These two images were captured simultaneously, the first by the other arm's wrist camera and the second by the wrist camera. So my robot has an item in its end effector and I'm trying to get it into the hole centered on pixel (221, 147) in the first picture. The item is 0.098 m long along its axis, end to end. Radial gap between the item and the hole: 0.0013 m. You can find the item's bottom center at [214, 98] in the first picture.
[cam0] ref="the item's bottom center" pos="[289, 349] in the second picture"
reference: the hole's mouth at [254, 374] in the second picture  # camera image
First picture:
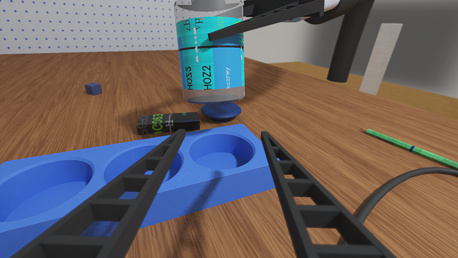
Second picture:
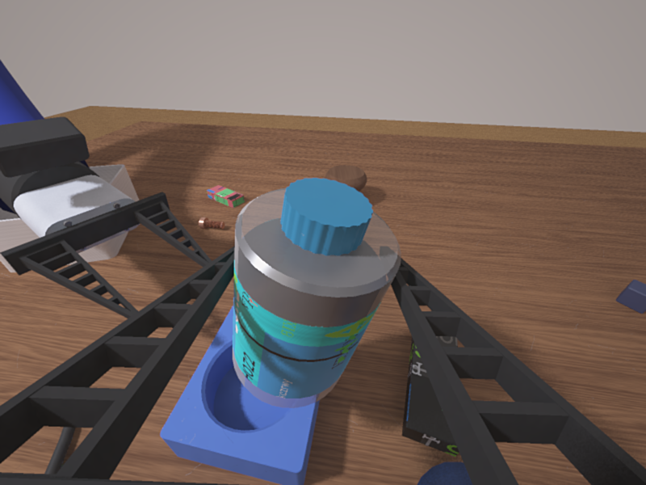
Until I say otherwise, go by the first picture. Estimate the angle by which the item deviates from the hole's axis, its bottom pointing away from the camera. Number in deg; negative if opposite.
-11

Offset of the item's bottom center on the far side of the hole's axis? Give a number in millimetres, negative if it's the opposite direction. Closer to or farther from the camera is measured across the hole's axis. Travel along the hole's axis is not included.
26

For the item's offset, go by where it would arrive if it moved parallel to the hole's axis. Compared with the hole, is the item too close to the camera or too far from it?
Too far
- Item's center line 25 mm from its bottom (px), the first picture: [212, 73]
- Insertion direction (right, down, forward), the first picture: [-0.03, 0.89, 0.46]
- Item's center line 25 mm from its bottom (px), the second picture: [296, 323]
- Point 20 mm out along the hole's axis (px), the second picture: [250, 358]
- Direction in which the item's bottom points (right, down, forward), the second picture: [-0.20, 0.76, 0.62]
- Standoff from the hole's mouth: 42 mm
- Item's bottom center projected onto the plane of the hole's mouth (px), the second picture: [293, 386]
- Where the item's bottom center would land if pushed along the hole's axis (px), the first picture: [214, 134]

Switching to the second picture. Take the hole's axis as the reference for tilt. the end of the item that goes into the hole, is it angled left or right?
left

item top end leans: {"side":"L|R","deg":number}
{"side":"R","deg":10}

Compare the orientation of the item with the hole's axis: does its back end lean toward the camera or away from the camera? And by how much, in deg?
5 degrees toward

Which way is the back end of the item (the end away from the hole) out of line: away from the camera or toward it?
Toward it
